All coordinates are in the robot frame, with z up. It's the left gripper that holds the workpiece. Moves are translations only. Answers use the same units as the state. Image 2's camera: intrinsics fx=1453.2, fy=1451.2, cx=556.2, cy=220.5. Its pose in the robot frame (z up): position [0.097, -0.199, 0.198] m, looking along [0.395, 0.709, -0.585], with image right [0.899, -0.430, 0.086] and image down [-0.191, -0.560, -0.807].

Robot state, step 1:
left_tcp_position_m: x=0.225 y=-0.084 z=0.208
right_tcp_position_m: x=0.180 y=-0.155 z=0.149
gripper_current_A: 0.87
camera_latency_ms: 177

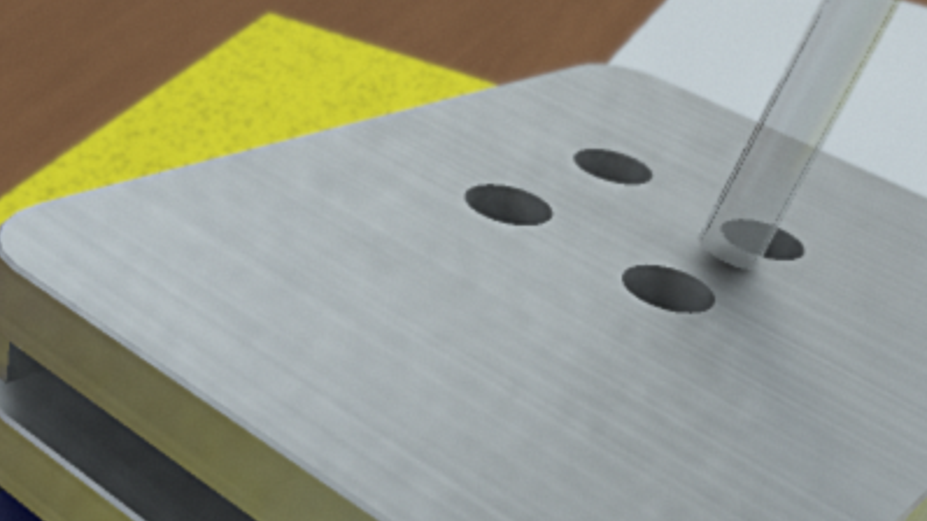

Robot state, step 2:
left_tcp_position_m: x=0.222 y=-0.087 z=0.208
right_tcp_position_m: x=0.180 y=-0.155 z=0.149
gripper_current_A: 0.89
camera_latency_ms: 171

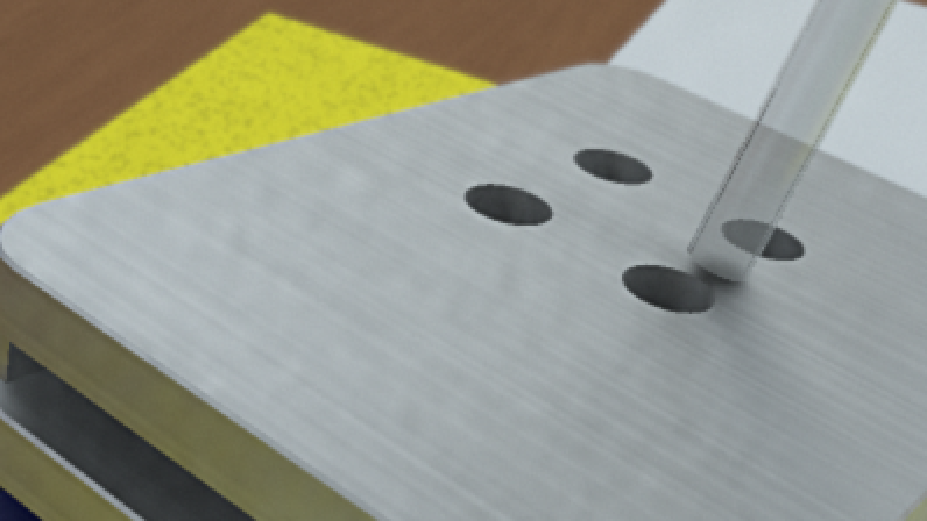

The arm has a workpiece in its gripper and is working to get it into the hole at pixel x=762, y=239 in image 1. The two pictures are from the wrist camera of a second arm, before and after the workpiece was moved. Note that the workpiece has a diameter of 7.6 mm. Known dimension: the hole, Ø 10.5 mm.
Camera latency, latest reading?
171 ms
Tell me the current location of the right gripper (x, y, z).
x=0.180 y=-0.155 z=0.149
